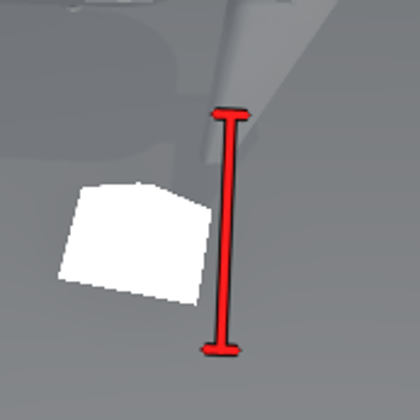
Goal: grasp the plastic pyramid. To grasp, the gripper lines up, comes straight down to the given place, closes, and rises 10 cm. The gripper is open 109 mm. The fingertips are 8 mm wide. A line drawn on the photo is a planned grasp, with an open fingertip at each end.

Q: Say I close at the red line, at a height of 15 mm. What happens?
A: The fingers miss it, and close on air.
